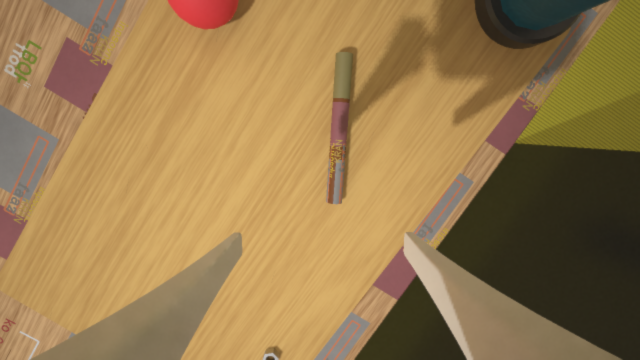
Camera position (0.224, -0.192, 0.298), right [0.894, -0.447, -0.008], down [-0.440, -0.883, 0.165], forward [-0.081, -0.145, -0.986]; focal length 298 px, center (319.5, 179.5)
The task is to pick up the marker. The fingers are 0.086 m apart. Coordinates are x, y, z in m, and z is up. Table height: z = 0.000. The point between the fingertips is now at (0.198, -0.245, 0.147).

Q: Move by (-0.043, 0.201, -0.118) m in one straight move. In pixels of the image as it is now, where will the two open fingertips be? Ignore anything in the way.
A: (117, 6) and (220, 5)

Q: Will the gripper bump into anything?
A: Yes

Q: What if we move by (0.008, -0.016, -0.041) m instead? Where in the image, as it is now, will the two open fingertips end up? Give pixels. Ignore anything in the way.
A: (279, 235) and (407, 235)

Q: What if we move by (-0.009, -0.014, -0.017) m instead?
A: (247, 259) and (391, 259)

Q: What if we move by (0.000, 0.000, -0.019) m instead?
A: (250, 231) and (395, 230)

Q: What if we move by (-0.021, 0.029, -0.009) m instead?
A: (187, 207) and (343, 206)
